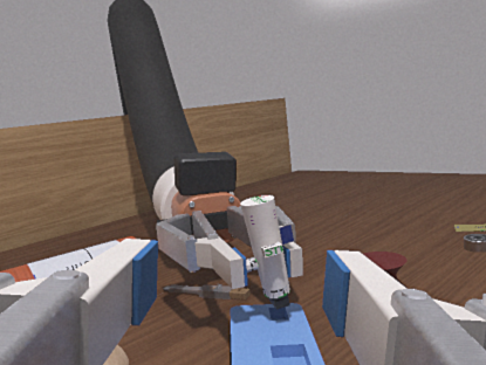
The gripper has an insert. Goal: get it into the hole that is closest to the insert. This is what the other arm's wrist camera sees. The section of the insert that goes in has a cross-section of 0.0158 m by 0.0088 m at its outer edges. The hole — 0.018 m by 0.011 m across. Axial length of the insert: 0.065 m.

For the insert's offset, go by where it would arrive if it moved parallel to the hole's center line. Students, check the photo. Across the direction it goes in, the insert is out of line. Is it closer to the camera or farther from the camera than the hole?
Closer
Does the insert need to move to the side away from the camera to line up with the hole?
Yes
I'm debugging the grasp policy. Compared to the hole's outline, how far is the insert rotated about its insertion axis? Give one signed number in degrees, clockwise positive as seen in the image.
-10°
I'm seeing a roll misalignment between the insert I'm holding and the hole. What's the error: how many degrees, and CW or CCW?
10° CCW
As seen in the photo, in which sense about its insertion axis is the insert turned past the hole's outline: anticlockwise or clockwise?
anticlockwise
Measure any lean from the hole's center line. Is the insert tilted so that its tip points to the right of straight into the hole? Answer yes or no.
yes
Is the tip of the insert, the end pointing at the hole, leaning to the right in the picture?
Yes
